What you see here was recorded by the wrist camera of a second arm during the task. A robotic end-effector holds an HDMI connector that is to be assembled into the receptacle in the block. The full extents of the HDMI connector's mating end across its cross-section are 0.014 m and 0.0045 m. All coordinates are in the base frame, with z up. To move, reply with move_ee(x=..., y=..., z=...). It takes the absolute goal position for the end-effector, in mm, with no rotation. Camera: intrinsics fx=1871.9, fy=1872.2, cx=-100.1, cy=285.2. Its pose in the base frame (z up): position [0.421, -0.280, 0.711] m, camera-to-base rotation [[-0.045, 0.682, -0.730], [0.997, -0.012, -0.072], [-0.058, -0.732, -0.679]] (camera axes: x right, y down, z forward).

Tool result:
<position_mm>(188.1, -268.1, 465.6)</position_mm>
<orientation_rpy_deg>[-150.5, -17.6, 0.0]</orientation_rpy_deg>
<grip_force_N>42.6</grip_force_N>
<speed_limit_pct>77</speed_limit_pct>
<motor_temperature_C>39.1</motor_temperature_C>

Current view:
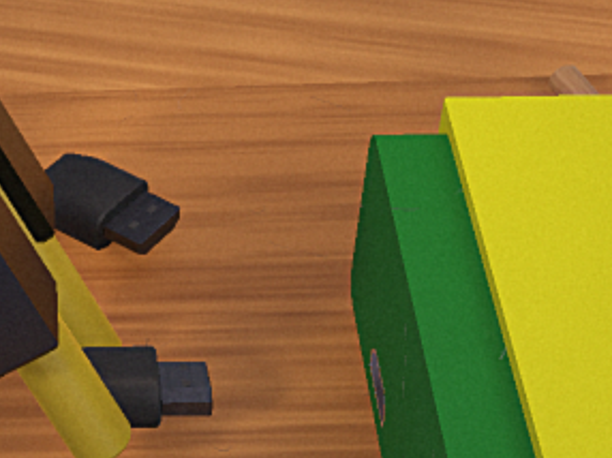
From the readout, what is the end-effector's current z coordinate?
465.6
